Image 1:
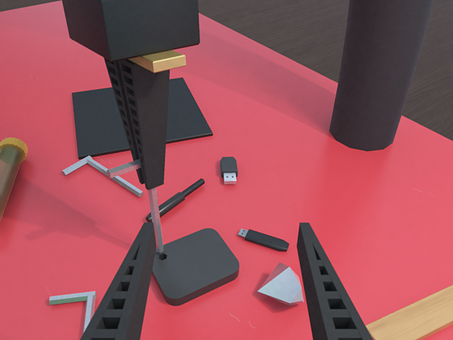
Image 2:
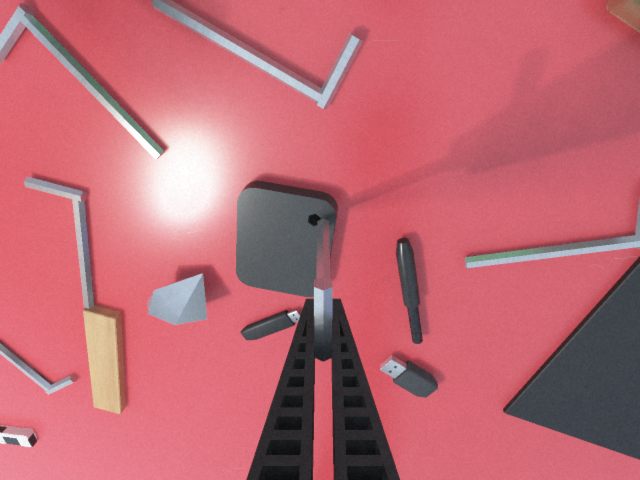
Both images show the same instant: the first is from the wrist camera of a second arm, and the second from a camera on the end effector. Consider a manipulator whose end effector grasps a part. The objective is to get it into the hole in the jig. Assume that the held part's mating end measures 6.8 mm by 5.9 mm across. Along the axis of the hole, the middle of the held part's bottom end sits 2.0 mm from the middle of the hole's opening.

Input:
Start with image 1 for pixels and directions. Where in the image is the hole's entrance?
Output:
[162, 256]
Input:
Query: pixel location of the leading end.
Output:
[160, 250]
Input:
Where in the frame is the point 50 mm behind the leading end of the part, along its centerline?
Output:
[153, 199]
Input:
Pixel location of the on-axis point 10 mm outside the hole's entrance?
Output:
[161, 248]
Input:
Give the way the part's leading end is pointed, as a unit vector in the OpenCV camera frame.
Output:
[0.02, 0.86, 0.52]
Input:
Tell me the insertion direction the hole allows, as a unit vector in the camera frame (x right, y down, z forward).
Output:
[-0.02, 0.77, 0.64]
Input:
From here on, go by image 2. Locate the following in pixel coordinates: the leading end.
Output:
[323, 223]
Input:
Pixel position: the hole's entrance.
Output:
[314, 220]
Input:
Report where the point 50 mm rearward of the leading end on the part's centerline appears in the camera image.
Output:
[323, 286]
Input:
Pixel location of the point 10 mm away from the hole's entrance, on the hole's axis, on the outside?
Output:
[311, 229]
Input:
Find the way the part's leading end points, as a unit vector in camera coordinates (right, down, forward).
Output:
[0.00, -0.56, 0.83]
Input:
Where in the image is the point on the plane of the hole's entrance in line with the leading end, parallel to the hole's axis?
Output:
[323, 221]
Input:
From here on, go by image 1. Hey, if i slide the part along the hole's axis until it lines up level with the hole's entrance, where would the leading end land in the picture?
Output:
[160, 252]
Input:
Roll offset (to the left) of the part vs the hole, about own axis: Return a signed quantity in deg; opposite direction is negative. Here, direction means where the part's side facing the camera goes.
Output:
-7
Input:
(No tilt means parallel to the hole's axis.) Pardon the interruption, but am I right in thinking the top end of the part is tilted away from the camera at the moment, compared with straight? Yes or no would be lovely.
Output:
Yes
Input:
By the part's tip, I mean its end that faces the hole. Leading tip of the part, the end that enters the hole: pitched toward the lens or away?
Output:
Toward the lens
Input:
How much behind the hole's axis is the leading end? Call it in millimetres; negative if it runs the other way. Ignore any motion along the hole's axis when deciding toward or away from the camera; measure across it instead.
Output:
4.7
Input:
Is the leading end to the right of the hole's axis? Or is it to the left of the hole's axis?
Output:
left
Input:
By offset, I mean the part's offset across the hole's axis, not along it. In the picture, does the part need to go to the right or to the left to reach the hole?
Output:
It needs to go to the right.
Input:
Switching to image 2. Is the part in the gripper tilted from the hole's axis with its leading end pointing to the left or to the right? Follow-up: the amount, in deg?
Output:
left, 9 degrees
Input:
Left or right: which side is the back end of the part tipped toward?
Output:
Right
